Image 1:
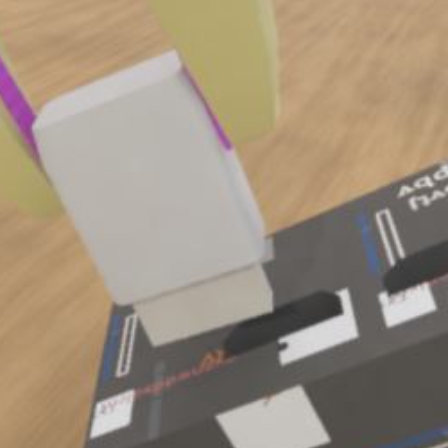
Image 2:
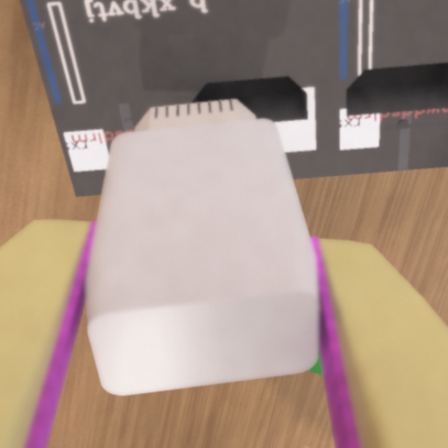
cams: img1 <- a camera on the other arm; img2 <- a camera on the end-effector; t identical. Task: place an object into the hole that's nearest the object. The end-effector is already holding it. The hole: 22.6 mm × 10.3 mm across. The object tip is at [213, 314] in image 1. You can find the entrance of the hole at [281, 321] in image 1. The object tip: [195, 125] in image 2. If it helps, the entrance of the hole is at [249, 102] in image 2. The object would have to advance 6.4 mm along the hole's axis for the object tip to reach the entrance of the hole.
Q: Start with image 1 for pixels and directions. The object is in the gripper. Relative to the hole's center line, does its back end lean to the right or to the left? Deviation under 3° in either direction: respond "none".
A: Right
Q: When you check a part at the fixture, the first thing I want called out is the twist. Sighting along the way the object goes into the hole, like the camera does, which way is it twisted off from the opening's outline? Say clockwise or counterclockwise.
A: clockwise
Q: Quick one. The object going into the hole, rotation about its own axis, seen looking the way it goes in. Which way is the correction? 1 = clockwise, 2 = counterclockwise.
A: 2
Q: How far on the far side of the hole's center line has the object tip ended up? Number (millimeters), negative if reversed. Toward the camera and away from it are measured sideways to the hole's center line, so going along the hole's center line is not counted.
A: 3
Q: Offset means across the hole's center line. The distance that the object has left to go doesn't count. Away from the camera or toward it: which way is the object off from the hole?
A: away
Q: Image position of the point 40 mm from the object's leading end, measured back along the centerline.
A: [119, 110]
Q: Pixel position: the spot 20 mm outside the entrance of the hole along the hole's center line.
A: [232, 230]
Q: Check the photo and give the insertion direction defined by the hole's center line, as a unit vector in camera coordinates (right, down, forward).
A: [0.46, 0.75, 0.48]
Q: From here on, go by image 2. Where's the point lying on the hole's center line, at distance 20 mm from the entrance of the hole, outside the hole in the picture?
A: [254, 169]
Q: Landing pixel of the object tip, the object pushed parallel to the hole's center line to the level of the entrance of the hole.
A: [197, 106]
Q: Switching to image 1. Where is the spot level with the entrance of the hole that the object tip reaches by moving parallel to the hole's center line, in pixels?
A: [229, 341]
